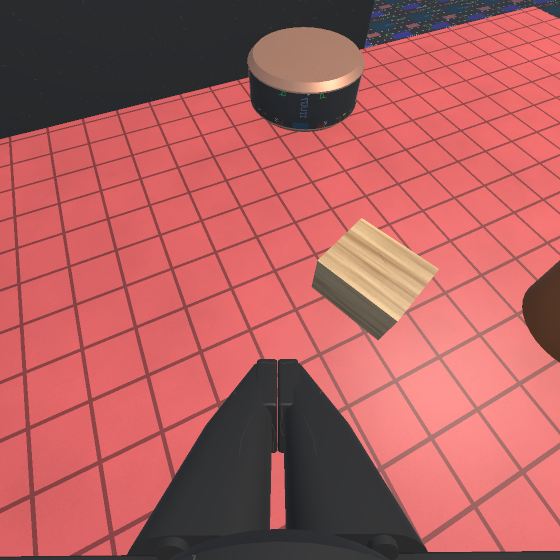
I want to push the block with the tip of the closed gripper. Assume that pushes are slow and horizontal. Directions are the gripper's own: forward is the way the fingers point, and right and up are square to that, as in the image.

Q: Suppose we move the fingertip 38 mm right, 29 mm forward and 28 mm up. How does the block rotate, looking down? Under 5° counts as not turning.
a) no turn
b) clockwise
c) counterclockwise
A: a

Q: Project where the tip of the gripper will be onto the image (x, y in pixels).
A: [357, 289]
